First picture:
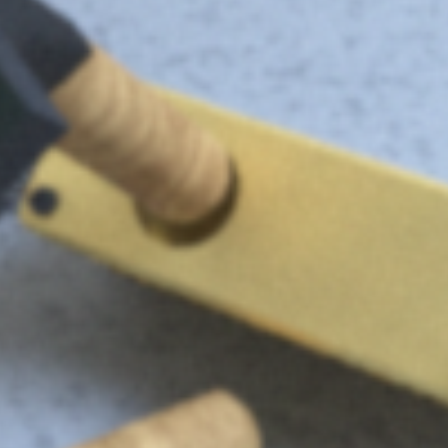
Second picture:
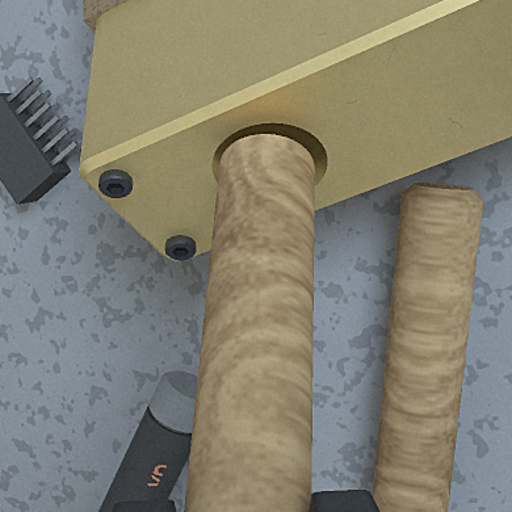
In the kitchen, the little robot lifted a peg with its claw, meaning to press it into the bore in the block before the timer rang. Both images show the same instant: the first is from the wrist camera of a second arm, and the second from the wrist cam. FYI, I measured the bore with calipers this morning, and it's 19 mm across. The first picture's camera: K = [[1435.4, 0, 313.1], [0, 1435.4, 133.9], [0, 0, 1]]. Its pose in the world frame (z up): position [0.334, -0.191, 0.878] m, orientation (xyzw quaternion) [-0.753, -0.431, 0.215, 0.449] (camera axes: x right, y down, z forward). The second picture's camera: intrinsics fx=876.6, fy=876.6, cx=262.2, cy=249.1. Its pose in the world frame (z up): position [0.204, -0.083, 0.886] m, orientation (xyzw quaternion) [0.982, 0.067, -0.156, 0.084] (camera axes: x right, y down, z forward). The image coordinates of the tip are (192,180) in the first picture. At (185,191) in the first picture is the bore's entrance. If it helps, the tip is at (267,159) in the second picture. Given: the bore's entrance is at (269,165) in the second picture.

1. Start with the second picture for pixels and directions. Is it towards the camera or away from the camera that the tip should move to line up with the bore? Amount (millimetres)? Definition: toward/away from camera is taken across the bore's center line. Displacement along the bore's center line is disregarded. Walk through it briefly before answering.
The second picture: tip at (267,159), bore at (269,165)
The first picture: tip at (192,180), bore at (185,191)
Let g be the gap along the axis, d the offset away from the second picture's camera, and s the offset to the right in the second picture
s ≈ -0.3 mm
In the second picture it looks -1.0 mm out along the axis: 0.72 g + 0.69 d = -1.0
In the first picture it looks -2.1 mm across the axis (down is positive): 0.96 d + 0.27 s = -2.1
Solving: g = 0.6 mm, d = -2.1 mm
Answer: Away, 2.1 mm

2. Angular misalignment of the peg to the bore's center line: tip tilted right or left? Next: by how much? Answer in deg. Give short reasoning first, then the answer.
Tip at (267,159)
50 mm back along its center line: (251,445)
If it were straight, that would be at (286,445)
The difference has a component of 34.7 px left
At about 7.94 px/mm, that's 34.7 / 7.94 = 4.4 mm
Its tail end leans asin(4.4 / 50) = 5° that way, so its tip points right
Answer: Right, 5 deg
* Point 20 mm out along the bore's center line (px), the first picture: (133,159)
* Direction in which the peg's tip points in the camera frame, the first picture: [0.36, 0.34, 0.87]
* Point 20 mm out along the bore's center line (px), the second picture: (276,262)
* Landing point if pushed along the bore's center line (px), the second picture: (267,156)
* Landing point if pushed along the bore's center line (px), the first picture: (193,181)

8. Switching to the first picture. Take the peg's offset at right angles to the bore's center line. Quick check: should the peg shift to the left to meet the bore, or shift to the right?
It should shift to the left.

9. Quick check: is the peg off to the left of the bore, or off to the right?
It's off to the right.

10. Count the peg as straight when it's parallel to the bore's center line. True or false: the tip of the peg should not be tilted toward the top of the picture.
False

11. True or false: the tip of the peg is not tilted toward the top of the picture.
True

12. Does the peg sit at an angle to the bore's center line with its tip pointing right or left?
Right

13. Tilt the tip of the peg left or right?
Left
